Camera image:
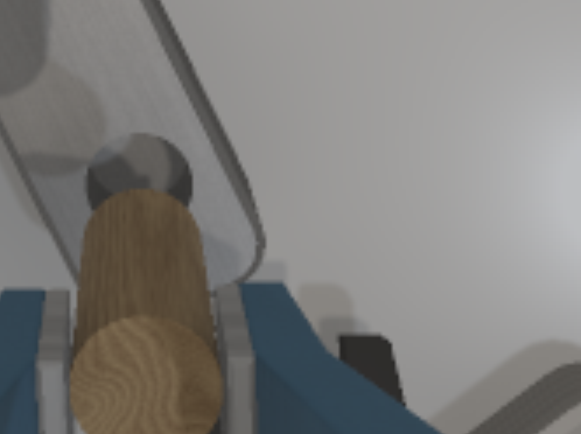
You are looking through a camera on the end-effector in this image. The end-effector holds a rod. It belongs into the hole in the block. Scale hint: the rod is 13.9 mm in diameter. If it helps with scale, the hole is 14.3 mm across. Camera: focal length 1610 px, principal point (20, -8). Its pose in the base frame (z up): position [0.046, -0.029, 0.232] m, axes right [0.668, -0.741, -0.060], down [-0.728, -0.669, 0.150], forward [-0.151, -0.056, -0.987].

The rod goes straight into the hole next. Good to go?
Yes. It's lined up and straight, so guide it straight in.

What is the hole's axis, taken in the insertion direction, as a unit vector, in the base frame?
[0.00, 0.00, -1.00]

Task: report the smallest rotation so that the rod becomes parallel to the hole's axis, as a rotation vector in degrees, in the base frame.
[0, 0, 0]

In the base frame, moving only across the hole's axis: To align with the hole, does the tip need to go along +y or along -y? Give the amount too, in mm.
0.0 mm

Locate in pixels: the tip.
(142, 246)

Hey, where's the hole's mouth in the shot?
(139, 185)

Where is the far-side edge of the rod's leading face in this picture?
(144, 303)

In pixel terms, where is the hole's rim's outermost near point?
(136, 132)

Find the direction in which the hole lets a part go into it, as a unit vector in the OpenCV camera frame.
[0.06, -0.15, 0.99]

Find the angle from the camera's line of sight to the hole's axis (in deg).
15

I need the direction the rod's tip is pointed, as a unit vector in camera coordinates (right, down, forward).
[0.07, -0.15, 0.99]

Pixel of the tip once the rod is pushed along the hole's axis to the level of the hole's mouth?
(139, 185)

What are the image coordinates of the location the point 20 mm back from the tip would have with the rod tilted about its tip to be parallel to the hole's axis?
(144, 305)
